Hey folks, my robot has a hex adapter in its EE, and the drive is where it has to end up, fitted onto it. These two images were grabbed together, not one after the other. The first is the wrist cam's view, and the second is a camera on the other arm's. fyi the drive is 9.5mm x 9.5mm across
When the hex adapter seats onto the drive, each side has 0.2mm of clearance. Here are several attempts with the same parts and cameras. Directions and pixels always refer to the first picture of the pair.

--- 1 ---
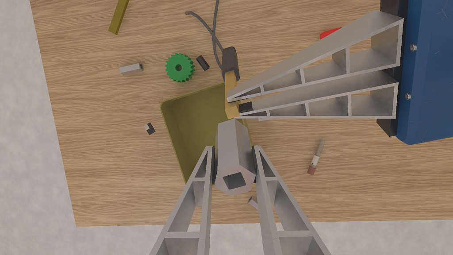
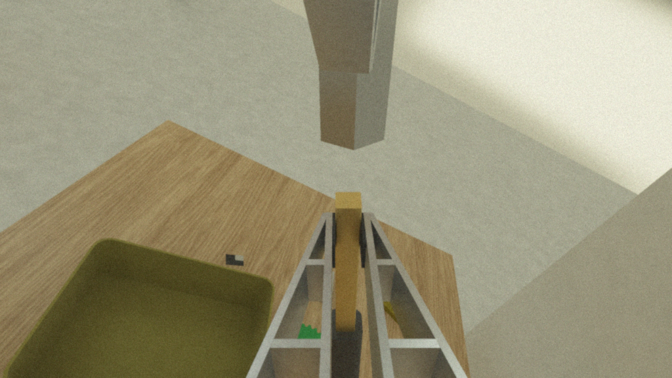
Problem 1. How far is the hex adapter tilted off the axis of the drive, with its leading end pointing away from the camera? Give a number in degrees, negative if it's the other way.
1

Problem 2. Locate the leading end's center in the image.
(231, 132)

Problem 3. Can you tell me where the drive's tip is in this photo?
(232, 112)

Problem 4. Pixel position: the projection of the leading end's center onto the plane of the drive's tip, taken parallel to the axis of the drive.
(230, 112)

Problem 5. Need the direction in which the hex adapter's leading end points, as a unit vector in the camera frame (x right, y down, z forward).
[-0.02, -0.53, 0.85]

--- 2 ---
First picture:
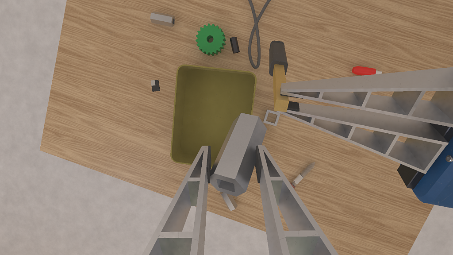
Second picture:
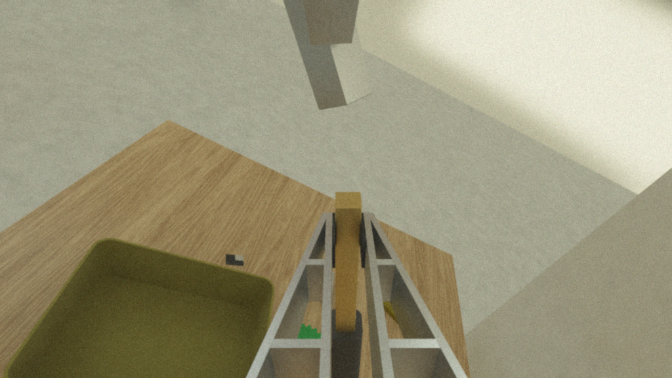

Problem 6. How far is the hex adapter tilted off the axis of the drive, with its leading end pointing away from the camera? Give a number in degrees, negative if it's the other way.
-16

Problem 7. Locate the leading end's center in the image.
(249, 124)

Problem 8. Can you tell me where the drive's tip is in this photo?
(281, 105)

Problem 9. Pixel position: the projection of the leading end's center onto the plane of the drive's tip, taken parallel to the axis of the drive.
(252, 103)

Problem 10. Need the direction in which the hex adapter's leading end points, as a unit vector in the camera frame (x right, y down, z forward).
[0.34, -0.72, 0.60]

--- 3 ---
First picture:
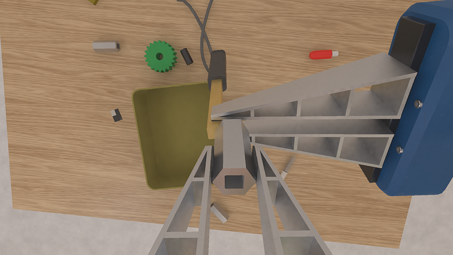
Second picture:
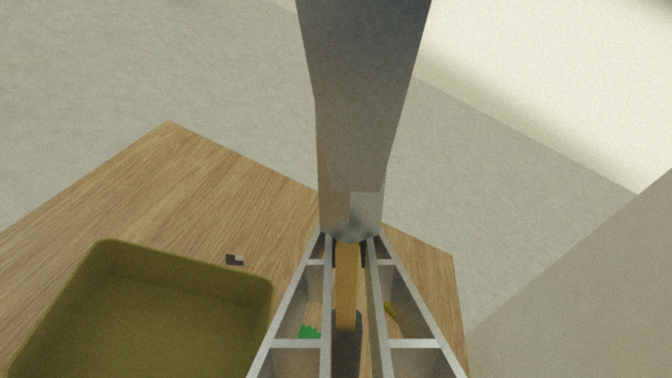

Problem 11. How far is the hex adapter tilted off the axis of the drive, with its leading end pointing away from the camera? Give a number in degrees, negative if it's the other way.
0

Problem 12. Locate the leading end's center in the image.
(231, 131)

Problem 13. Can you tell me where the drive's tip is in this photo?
(214, 133)

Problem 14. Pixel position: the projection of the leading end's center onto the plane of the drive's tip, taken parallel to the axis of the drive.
(231, 131)

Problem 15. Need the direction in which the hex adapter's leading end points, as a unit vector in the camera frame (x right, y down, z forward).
[-0.01, -0.56, 0.83]
